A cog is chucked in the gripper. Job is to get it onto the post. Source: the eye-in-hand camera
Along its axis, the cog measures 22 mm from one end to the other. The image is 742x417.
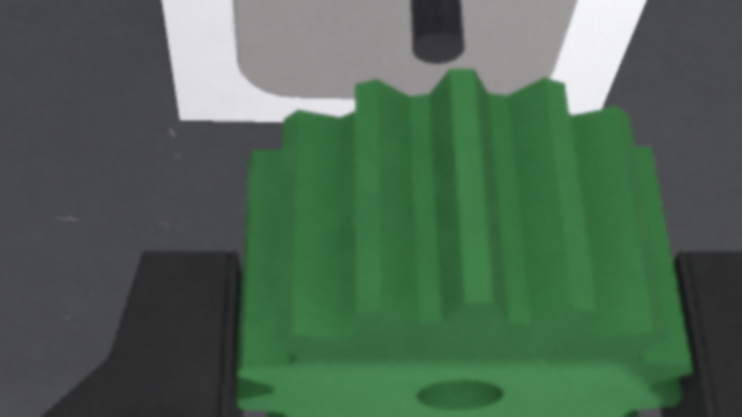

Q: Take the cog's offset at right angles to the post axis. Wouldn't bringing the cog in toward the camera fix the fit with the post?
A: No

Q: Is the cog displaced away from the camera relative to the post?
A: No
